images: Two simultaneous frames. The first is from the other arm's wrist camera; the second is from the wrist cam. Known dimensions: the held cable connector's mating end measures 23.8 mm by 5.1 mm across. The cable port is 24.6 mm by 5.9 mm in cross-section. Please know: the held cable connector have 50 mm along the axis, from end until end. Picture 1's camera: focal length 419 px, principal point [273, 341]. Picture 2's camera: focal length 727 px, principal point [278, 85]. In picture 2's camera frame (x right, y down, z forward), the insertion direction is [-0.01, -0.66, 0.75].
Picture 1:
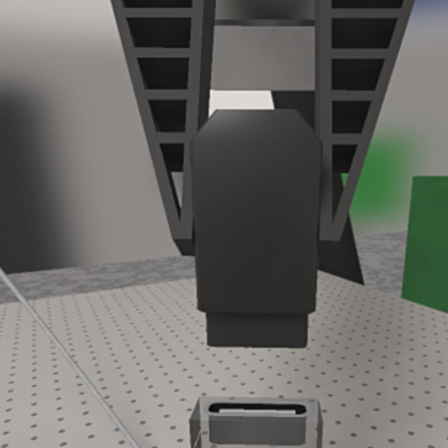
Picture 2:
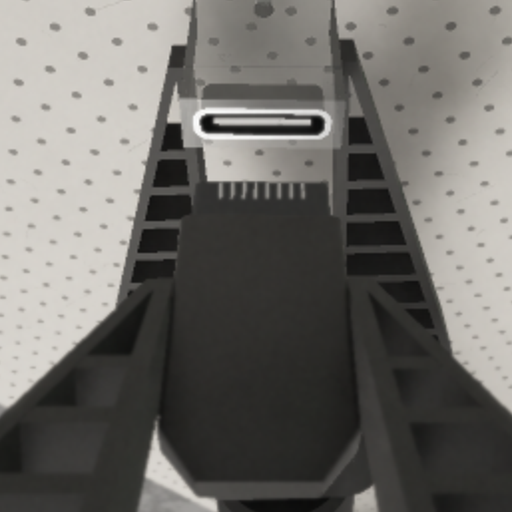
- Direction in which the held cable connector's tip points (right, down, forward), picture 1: [-0.01, 0.95, 0.31]
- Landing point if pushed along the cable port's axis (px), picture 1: [257, 408]
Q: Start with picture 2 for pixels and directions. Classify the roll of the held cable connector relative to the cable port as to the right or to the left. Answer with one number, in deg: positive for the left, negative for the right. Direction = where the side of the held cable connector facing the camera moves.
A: 0
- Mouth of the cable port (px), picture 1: [257, 408]
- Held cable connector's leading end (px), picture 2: [261, 190]
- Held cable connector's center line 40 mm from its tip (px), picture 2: [259, 413]
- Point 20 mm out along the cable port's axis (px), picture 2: [261, 203]
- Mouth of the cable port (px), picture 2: [262, 124]
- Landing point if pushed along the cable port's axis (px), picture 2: [262, 124]
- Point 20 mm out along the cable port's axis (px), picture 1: [257, 332]
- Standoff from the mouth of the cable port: 16.9 mm
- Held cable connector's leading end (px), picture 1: [257, 344]
